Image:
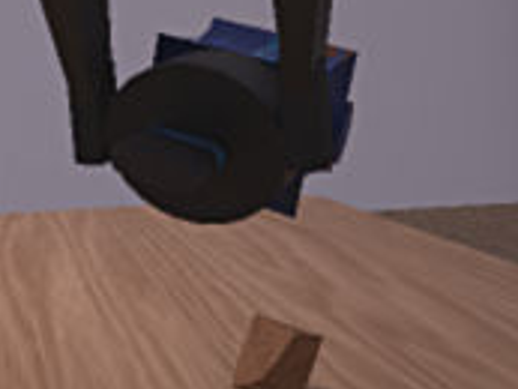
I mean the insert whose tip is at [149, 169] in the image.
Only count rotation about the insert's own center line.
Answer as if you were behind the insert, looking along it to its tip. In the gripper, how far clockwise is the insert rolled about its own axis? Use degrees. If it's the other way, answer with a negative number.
-17.0
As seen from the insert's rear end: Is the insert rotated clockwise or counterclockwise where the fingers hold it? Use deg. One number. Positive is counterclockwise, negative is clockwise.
17.0
